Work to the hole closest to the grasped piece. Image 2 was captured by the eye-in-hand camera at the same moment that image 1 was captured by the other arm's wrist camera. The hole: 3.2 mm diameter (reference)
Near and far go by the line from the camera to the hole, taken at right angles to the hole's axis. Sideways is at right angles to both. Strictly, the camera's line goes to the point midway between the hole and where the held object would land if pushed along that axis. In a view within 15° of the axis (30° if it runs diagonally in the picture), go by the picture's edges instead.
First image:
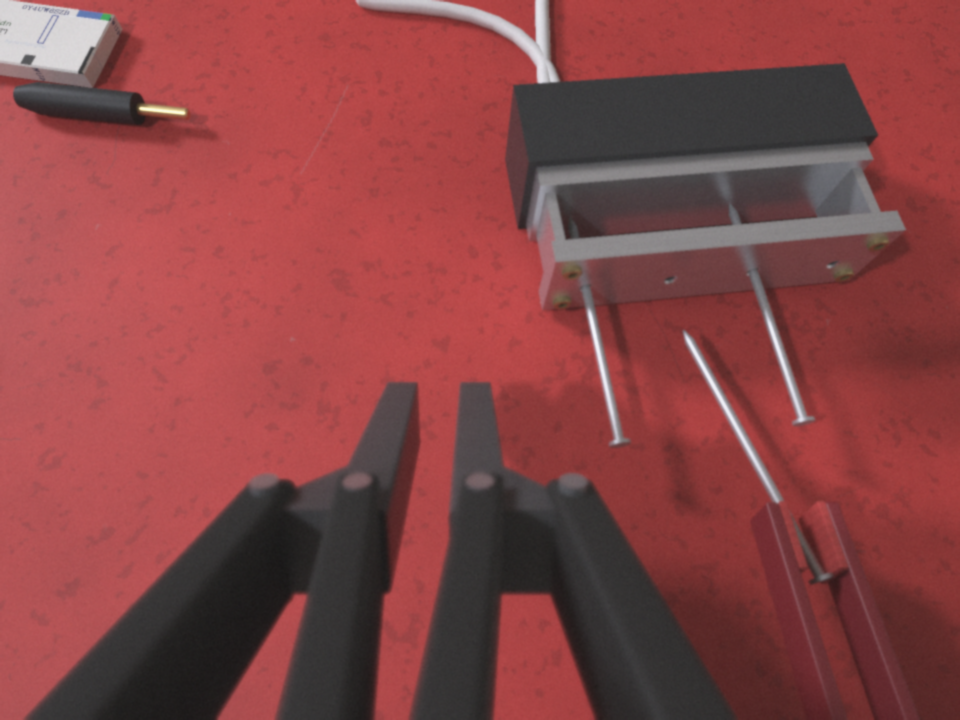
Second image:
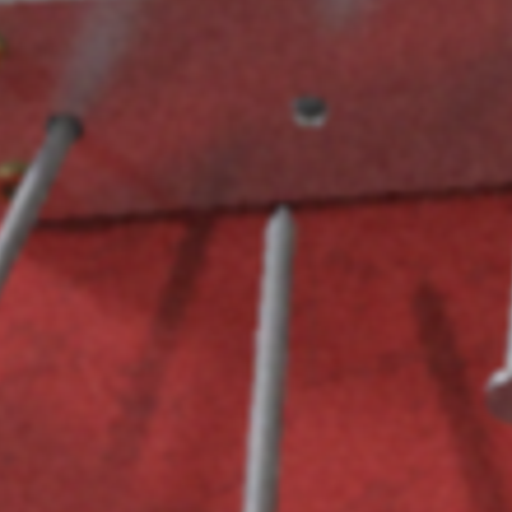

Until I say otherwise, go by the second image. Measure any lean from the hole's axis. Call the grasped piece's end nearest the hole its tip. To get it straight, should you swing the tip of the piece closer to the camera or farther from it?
closer

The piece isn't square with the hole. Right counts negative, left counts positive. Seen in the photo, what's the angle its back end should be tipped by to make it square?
5°
